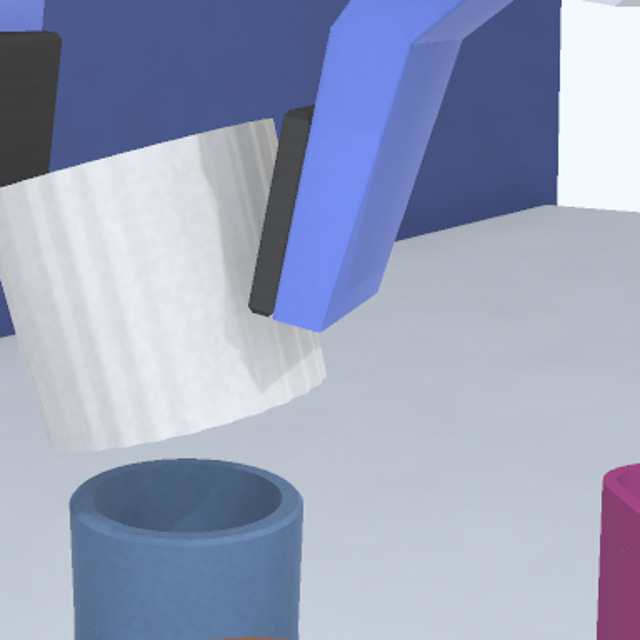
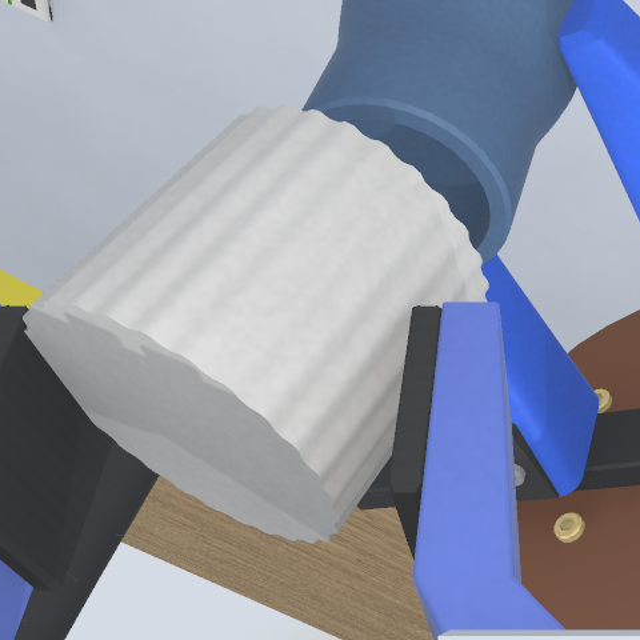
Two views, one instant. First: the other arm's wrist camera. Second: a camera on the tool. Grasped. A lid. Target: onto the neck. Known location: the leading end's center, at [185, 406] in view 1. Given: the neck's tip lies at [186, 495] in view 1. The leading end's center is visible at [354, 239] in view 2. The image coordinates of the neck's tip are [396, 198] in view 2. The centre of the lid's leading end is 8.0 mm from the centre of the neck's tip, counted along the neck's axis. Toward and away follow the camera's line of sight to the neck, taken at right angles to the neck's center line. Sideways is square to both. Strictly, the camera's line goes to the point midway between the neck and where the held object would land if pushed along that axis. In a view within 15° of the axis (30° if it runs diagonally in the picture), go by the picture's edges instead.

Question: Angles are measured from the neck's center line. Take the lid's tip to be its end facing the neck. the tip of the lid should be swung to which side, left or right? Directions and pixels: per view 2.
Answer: left
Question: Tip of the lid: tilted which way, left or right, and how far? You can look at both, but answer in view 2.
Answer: 13.8° to the right
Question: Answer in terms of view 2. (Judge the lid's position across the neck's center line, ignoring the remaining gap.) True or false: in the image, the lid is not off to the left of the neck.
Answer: False
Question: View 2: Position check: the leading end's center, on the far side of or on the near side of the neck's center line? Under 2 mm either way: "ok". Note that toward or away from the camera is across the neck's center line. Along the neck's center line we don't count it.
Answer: ok
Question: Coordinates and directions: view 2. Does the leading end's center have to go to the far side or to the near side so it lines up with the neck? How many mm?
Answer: far side, 2 mm
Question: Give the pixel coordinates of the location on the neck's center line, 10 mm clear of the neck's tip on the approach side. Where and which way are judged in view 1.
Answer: [186, 393]
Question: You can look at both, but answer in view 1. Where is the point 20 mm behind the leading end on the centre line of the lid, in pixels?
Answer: [132, 191]
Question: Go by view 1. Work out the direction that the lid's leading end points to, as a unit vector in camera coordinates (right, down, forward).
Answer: [0.24, 0.93, 0.29]
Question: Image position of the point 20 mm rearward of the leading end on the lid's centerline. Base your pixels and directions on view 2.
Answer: [208, 407]
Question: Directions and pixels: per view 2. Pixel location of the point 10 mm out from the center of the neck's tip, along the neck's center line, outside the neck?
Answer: [364, 275]
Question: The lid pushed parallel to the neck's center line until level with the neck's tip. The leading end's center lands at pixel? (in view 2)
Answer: [381, 179]
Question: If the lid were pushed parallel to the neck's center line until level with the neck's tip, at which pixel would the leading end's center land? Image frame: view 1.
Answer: [185, 486]
